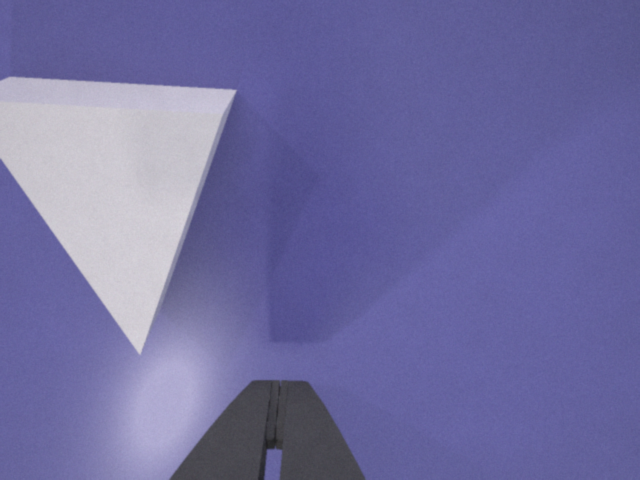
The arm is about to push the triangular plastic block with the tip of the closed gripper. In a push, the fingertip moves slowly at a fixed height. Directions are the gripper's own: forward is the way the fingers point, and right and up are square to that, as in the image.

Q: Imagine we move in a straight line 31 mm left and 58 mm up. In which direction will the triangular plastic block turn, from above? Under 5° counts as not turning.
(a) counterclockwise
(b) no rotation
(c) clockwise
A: c
